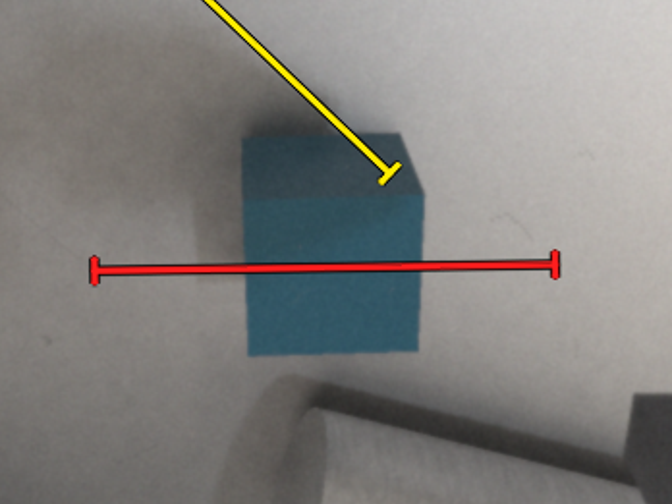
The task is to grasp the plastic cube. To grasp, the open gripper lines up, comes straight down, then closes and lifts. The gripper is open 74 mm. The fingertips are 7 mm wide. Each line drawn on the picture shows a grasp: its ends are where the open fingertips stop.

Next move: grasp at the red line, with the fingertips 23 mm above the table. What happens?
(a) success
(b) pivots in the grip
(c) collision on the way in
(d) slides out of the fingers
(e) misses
a
